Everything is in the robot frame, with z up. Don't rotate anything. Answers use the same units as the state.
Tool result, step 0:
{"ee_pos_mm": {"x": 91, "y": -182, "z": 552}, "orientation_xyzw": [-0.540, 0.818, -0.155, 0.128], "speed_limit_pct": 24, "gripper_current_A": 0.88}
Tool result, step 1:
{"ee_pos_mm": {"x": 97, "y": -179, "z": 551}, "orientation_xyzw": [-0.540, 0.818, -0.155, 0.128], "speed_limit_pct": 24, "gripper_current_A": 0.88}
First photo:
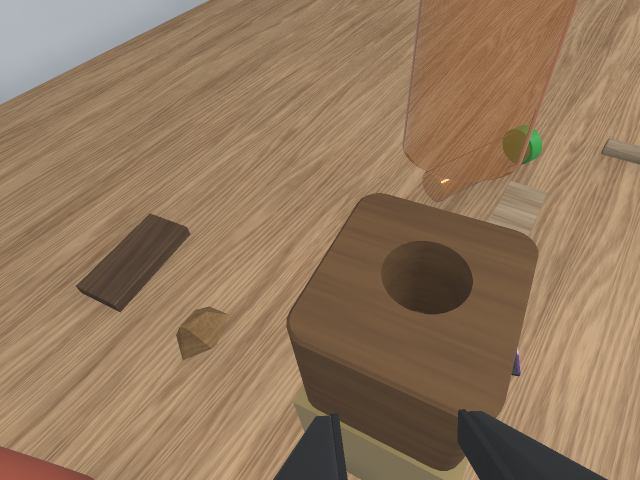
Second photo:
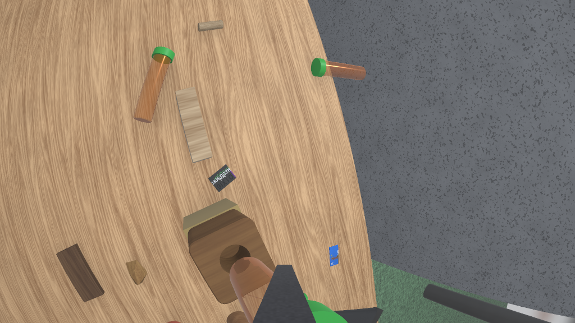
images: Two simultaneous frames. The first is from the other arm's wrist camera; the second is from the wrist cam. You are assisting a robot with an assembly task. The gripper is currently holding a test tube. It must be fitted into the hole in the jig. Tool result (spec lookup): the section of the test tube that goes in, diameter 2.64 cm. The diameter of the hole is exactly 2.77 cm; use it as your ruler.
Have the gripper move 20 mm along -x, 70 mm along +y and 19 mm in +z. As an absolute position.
{"x": 77, "y": -109, "z": 570}
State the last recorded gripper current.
0.88 A
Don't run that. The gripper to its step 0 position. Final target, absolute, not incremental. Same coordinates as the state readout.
{"x": 91, "y": -182, "z": 552}
